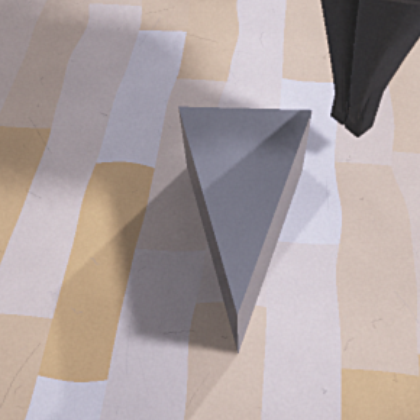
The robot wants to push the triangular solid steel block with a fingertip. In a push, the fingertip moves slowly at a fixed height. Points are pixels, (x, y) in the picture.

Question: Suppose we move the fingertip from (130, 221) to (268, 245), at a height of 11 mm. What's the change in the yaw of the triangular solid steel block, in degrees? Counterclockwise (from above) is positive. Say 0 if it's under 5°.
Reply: 38
